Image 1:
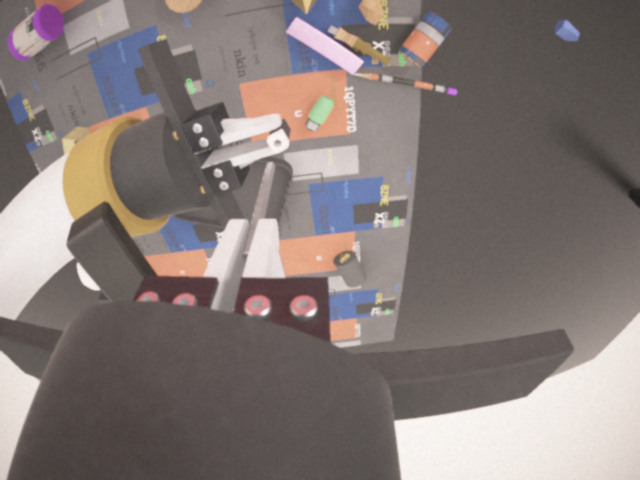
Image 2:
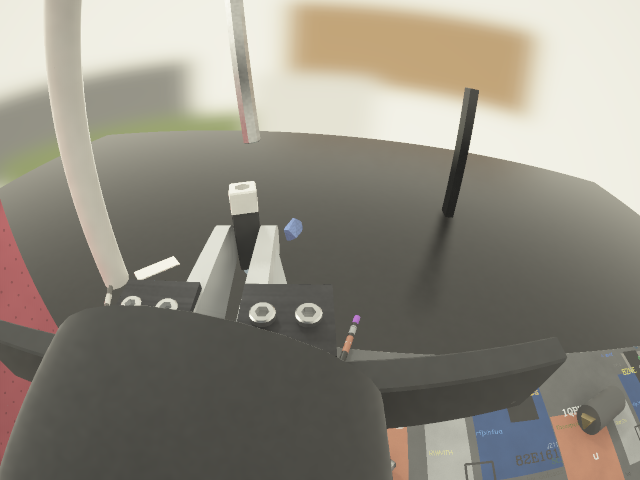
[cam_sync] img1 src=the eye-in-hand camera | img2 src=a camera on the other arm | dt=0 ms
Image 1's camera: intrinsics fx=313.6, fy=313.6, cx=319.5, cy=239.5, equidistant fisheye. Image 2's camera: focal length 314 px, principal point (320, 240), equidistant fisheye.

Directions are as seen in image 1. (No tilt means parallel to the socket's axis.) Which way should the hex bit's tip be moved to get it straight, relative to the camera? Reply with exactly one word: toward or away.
toward

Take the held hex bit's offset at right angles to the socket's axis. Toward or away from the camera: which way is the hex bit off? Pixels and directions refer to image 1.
Away from the camera
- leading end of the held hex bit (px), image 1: (270, 165)
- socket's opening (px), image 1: (277, 143)
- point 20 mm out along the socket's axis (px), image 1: (273, 162)
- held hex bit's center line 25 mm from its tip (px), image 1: (264, 190)
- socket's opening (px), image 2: (242, 186)
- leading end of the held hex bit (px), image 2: (252, 142)
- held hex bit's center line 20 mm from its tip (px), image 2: (240, 57)
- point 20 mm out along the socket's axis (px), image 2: (234, 110)
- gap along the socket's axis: 13 mm
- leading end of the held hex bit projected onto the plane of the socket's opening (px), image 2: (256, 191)
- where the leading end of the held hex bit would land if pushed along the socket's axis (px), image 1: (273, 154)

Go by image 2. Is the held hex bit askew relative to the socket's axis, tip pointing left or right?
right

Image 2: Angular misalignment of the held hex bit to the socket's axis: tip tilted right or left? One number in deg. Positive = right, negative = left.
4
